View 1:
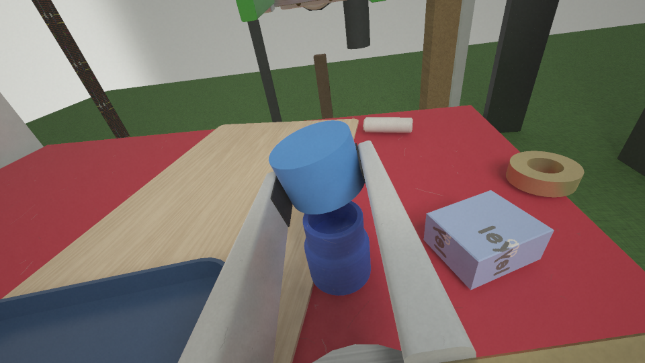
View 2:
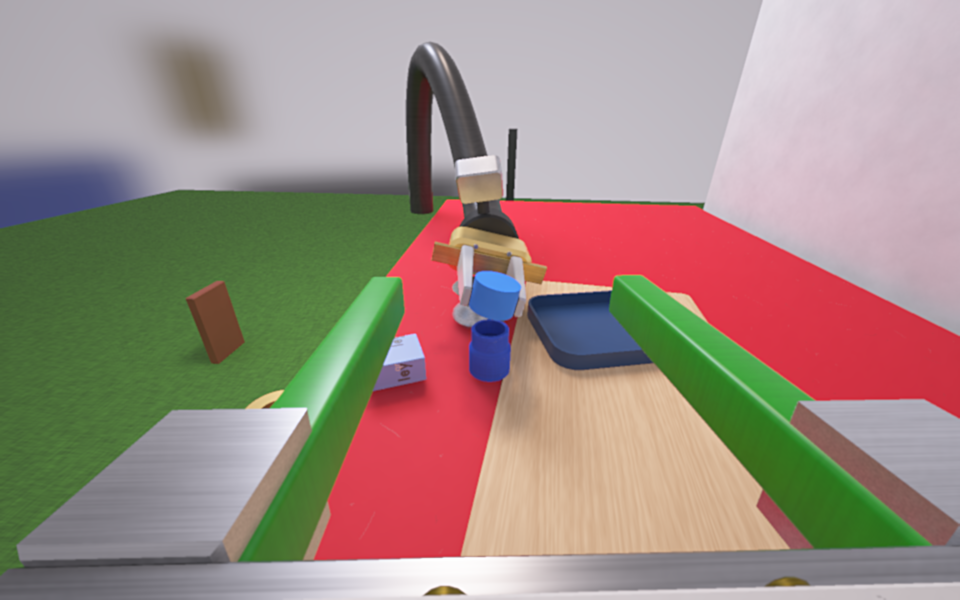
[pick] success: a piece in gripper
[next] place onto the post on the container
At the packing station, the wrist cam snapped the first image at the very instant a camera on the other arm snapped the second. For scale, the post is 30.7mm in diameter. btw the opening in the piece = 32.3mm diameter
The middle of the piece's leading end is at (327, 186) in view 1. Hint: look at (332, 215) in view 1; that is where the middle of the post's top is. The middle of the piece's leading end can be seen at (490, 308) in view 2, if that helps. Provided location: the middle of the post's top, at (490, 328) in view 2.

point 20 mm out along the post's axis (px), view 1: (327, 183)
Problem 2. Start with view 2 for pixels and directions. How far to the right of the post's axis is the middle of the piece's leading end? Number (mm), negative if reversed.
0.1
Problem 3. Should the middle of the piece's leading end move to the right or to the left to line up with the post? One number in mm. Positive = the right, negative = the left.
-0.1
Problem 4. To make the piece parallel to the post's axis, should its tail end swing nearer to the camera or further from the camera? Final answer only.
nearer
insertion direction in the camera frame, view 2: [-0.01, 0.89, 0.45]
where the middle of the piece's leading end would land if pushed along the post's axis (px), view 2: (490, 328)
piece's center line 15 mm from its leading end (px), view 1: (316, 160)
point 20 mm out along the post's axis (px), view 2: (490, 306)
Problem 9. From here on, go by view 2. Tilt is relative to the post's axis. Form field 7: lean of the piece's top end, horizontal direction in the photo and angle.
Right, 13°
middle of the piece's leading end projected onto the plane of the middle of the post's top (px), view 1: (332, 215)
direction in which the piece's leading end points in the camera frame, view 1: [0.35, 0.76, 0.54]
